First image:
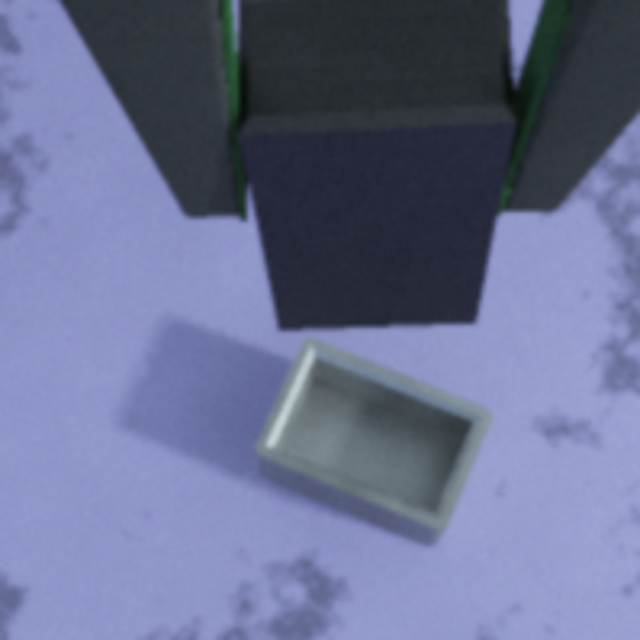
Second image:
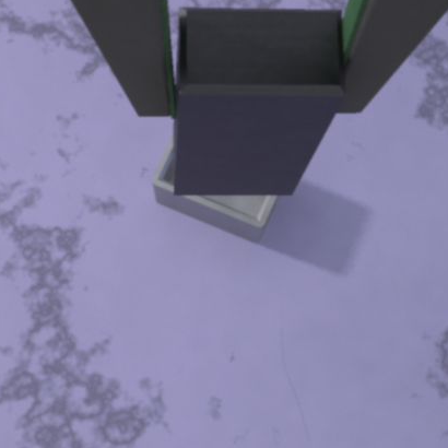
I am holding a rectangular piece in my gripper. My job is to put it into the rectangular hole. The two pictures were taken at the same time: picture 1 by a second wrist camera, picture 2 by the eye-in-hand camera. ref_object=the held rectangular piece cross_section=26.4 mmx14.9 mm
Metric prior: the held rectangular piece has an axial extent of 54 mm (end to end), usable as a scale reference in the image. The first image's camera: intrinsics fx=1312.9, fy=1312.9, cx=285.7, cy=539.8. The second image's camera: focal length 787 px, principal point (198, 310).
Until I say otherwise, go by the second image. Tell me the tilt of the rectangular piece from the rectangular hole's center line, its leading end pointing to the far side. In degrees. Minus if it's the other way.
1.3
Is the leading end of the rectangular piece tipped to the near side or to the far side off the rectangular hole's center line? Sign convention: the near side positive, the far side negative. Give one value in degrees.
-1.3
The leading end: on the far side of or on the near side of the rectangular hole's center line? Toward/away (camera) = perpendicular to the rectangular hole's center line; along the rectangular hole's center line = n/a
near side
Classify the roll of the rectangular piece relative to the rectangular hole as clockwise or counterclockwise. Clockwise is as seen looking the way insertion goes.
counterclockwise
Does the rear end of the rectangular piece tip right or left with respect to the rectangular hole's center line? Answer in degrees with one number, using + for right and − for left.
3.4
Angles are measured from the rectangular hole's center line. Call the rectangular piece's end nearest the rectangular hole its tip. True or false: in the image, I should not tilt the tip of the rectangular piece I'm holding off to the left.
True
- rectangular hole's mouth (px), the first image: (374, 431)
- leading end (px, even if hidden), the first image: (375, 279)
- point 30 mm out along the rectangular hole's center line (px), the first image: (386, 373)
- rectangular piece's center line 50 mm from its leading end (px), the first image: (374, 74)
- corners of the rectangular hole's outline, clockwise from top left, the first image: (314, 354), (474, 419), (436, 511), (274, 444)
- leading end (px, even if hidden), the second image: (231, 165)
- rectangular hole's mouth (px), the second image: (221, 170)
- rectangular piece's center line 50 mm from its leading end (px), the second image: (259, 59)
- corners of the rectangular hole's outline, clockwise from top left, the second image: (186, 125), (280, 163), (257, 216), (162, 177)
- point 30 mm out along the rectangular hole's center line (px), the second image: (223, 124)
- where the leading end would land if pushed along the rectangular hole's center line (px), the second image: (227, 213)
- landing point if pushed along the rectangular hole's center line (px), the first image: (363, 360)
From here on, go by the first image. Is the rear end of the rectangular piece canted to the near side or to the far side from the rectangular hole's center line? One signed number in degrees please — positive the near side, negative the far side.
-0.9
